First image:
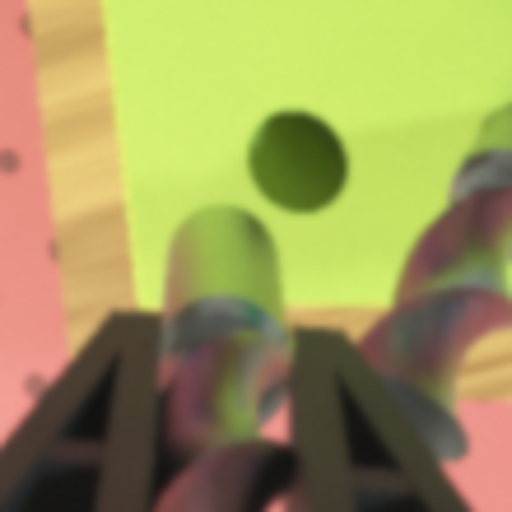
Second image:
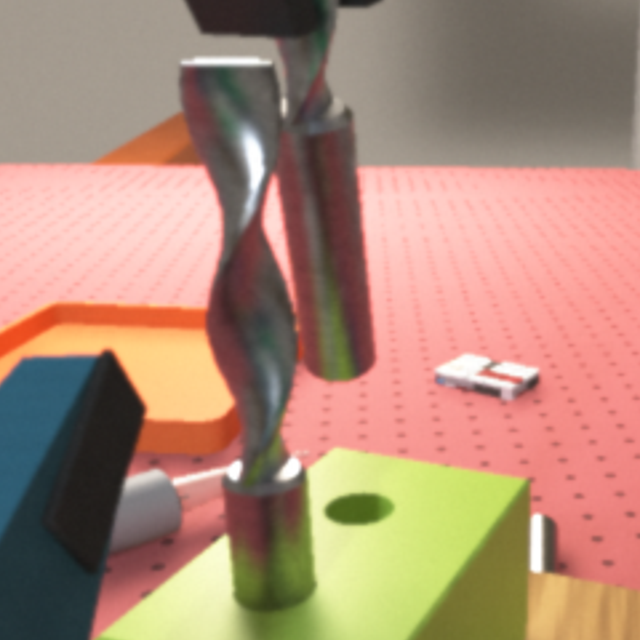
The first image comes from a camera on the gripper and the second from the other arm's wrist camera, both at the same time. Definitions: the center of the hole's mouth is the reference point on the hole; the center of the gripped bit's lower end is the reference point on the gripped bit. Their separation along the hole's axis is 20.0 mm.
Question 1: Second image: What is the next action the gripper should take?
Tilt the gripped bit's tail end 3° right and 17° away from the camera, pivoting on its leading end. Move the gripped bit 1.4 mm right and 2.8 mm towards the camera. Then slide it straight in.
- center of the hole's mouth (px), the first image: [297, 161]
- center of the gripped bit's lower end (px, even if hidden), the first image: [222, 259]
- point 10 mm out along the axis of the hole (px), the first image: [270, 193]
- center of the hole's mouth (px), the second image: [359, 508]
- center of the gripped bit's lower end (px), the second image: [341, 365]
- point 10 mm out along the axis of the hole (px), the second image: [355, 442]
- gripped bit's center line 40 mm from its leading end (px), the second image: [303, 65]
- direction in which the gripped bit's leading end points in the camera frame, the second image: [-0.04, 0.77, 0.64]
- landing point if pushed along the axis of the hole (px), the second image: [348, 499]
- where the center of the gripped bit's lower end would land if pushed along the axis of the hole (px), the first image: [281, 190]
